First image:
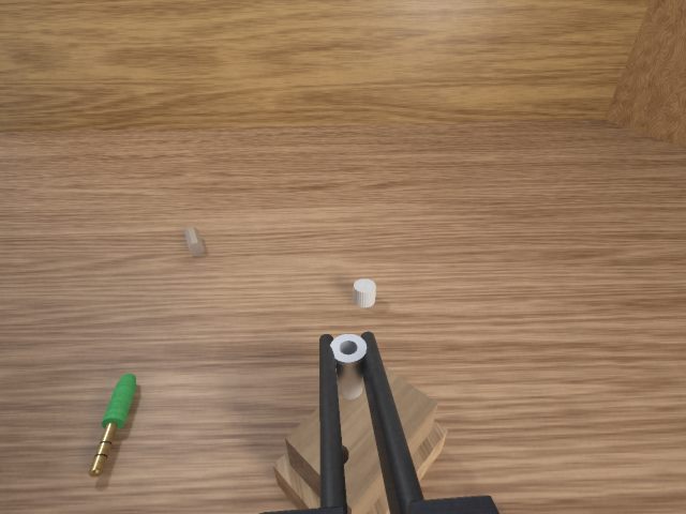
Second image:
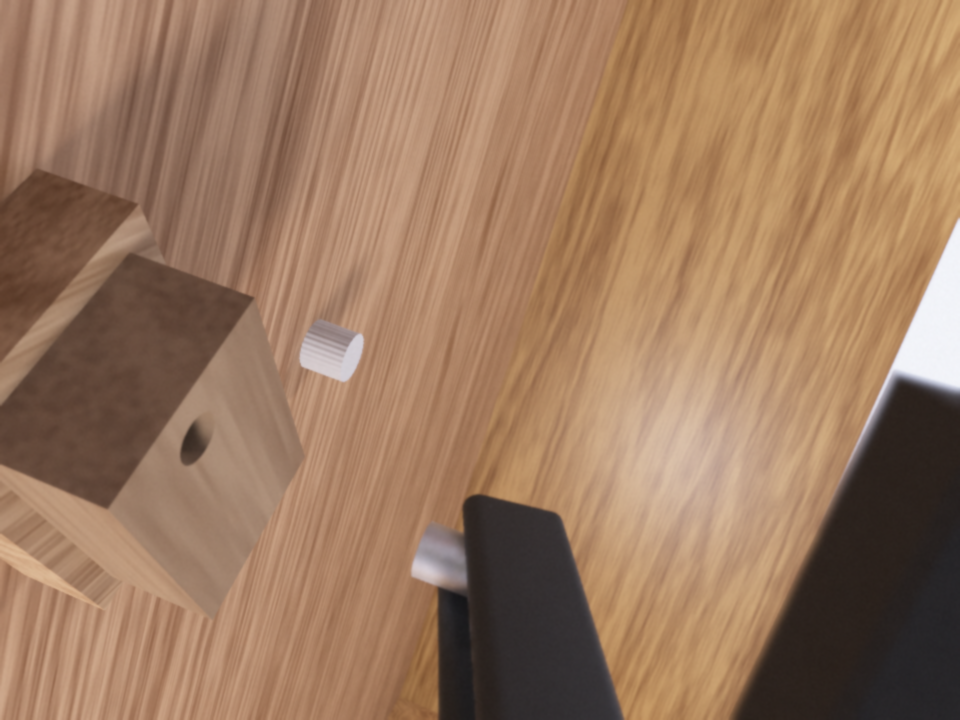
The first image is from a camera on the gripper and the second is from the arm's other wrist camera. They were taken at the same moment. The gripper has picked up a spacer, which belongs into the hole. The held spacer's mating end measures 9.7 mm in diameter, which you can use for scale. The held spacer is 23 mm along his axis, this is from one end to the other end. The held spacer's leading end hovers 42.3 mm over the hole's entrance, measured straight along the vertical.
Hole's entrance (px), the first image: [338, 454]
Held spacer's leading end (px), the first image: [350, 388]
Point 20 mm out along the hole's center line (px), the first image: [337, 430]
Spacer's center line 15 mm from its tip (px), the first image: [349, 363]
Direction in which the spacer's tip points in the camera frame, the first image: [0.05, 0.82, 0.58]
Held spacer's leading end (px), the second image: [422, 548]
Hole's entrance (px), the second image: [197, 438]
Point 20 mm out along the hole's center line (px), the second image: [302, 480]
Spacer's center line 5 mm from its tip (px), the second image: [449, 558]
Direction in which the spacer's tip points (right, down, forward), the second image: [-0.94, -0.30, 0.16]
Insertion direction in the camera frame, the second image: [-0.93, -0.33, 0.15]
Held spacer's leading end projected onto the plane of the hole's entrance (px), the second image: [204, 460]
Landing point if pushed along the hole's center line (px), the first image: [350, 445]
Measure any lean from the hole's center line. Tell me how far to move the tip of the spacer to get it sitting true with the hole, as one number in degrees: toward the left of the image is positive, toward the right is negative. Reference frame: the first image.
2°
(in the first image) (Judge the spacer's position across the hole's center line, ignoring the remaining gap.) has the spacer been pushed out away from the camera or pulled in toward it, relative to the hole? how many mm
pushed out away from the camera, 4.3 mm
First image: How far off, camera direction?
4.3 mm too far from the camera.
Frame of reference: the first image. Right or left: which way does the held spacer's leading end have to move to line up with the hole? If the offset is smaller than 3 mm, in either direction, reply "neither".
Left
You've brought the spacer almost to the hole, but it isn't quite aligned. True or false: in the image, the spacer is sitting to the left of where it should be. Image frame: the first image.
False
